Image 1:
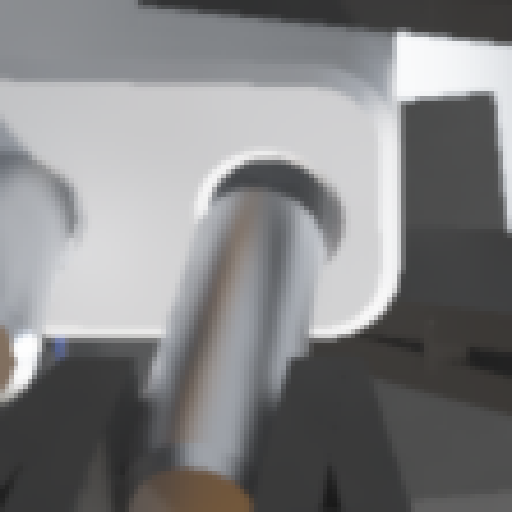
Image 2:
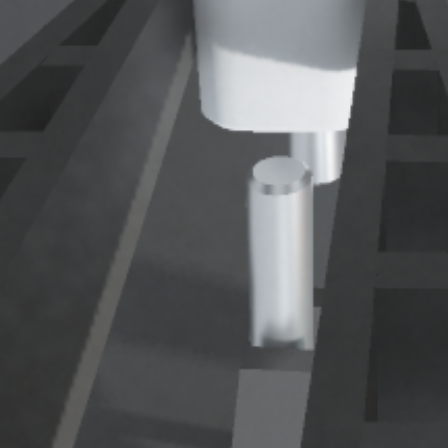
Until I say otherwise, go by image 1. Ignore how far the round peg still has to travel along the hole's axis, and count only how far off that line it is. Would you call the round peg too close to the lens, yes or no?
Yes

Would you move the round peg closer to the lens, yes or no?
No

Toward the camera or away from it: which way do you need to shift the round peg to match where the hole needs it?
Away

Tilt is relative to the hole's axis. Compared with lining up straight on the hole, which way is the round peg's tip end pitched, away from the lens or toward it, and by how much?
Away from the lens, 1.6°

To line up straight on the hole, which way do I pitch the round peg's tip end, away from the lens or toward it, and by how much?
Toward the lens, 1.6°

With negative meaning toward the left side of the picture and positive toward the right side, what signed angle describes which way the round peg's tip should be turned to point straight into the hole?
-2.9°
